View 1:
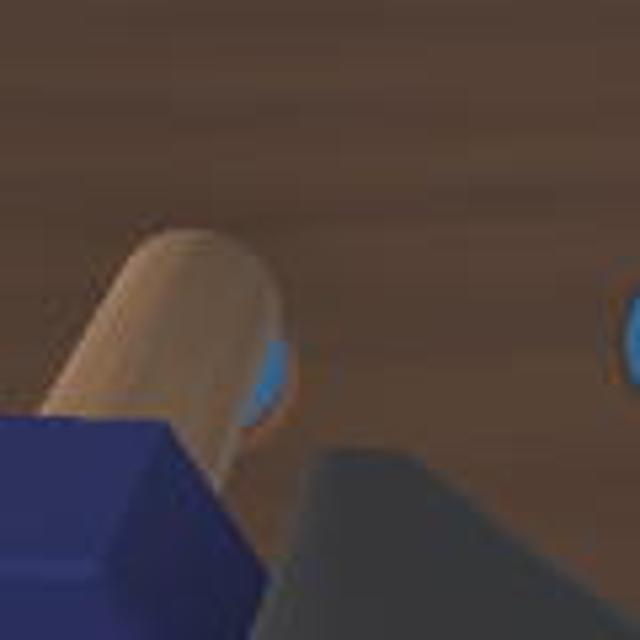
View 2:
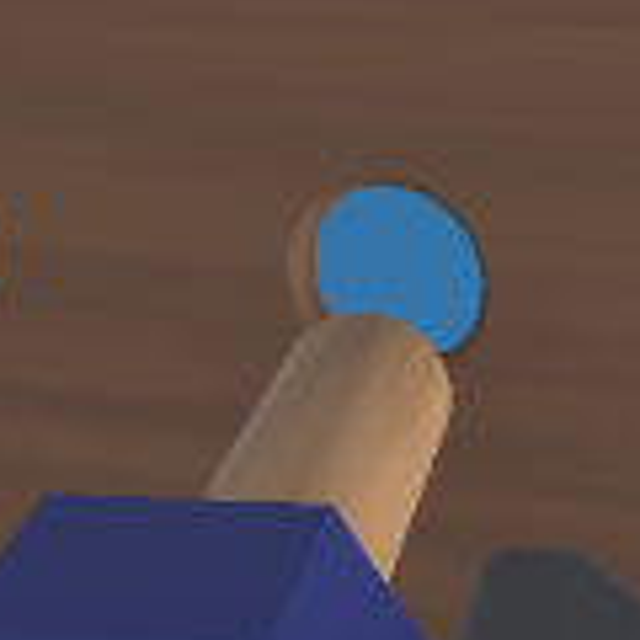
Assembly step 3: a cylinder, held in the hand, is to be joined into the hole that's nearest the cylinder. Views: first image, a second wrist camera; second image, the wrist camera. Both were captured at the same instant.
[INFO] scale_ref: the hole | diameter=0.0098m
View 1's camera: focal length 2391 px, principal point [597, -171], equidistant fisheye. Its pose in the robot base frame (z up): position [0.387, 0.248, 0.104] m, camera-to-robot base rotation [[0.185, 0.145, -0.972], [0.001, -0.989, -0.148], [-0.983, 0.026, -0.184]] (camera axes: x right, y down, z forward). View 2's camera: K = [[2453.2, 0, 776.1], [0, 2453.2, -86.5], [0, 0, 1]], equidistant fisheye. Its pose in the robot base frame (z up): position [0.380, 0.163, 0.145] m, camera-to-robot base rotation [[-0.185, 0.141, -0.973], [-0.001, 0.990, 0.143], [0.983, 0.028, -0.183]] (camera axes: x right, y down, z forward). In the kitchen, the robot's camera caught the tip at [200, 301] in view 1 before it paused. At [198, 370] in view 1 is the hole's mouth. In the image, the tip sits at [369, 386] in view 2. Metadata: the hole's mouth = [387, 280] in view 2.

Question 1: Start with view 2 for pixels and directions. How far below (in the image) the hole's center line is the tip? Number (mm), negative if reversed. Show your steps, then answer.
Tip at [369, 386], hole at [387, 280]
Gap along the axis ≈ 2.8 mm
Pushed straight in, it lands at [386, 369]
Its miss has a component of 89.3 px toward the bottom of the picture
Scale that way ≈ 18.17 px/mm
Offset = 89.3 / 18.17 = 4.9 mm
Answer: 4.9
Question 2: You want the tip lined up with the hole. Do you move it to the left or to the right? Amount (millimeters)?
0.3 mm right
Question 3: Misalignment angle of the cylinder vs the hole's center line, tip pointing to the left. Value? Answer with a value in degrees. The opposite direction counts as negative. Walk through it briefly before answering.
Tip at [369, 386]
20 mm back along its center line: [297, 536]
If it were straight, that would be at [216, 534]
The difference has a component of 78.3 px to the right
At about 21.1 px/mm, that's 78.3 / 21.1 = 3.7 mm
Its back end leans asin(3.7 / 20) = 11° that way, so its tip points to the left
Answer: 11
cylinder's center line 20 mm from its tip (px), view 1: [131, 449]
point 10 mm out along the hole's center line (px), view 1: [204, 439]
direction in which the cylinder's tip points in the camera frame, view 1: [0.00, -0.15, 0.99]
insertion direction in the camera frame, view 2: [0.19, -0.15, 0.97]
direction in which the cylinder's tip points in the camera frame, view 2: [0.00, -0.15, 0.99]
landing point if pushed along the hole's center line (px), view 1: [199, 284]
